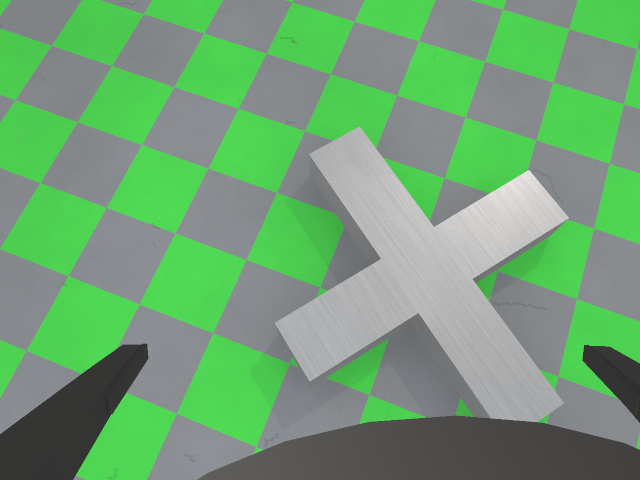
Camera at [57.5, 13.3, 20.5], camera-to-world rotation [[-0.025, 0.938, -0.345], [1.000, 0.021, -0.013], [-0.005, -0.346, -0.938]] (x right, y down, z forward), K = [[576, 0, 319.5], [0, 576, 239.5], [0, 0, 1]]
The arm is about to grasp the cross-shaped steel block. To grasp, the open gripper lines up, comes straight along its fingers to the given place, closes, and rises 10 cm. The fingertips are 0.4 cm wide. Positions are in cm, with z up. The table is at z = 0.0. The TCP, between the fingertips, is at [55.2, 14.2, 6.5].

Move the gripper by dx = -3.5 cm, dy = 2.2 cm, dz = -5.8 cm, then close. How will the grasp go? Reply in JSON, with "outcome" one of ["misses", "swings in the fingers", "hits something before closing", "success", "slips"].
{"outcome": "slips"}
